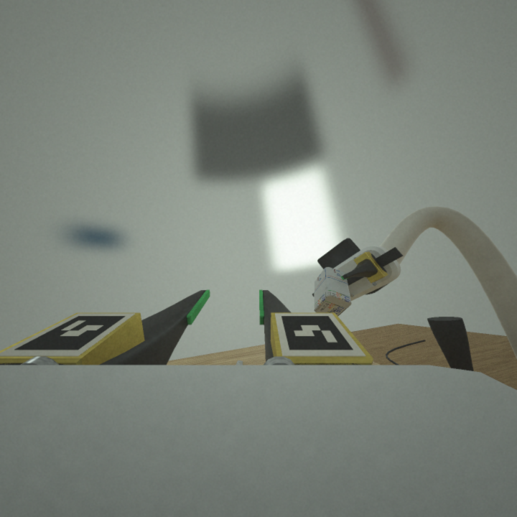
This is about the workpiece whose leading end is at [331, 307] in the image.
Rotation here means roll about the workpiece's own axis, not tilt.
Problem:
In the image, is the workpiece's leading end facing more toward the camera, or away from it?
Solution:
Toward
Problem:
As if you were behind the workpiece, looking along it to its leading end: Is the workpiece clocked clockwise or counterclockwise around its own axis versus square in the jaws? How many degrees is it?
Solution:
19° clockwise
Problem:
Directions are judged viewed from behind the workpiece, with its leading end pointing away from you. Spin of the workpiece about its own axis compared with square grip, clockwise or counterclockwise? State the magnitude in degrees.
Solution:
19° clockwise
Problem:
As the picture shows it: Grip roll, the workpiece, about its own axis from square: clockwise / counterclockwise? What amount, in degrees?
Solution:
19° counterclockwise
